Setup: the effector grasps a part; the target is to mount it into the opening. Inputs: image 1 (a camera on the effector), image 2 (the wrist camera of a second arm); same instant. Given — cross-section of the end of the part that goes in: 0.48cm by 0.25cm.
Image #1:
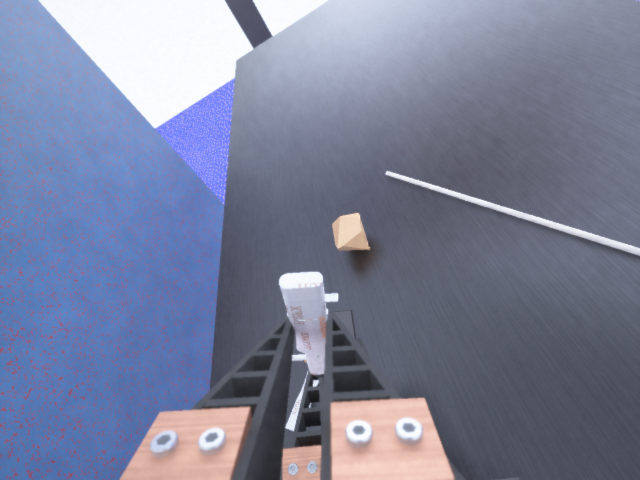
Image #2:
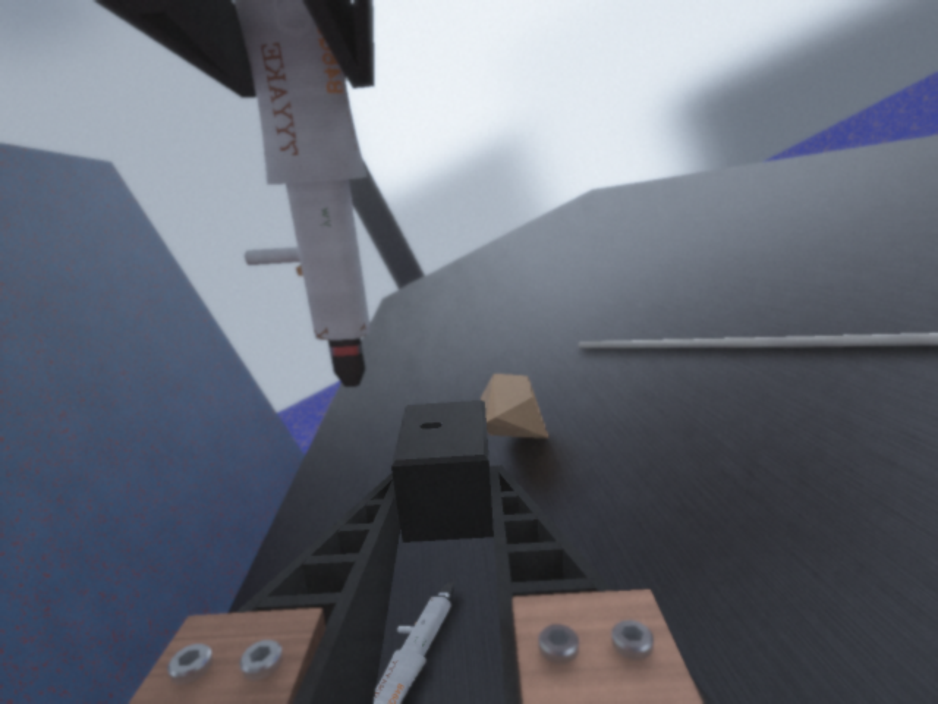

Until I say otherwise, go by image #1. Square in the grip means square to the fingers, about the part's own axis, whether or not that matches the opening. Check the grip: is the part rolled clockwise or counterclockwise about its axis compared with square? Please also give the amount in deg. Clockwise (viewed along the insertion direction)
Can't tell exactly from this view: probably between 25° clockwise and 5° counterclockwise. A closer look or another angle would help.
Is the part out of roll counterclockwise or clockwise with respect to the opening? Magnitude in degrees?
Can't tell exactly from this view: somewhere between 17° clockwise and 12° counterclockwise. I'd look again from closer, or from another side.
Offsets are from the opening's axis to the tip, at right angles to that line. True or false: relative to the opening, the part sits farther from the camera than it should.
False
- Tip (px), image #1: [320, 376]
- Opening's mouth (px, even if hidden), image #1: [331, 330]
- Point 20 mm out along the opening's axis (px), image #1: [329, 311]
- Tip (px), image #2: [352, 385]
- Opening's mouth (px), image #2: [431, 425]
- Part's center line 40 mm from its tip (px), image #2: [301, 89]
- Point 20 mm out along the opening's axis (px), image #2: [421, 344]
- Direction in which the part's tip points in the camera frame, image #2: [0.07, 0.93, 0.37]
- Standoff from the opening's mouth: 2.8 cm
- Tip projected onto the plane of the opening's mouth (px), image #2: [377, 532]
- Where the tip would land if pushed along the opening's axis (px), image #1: [324, 397]
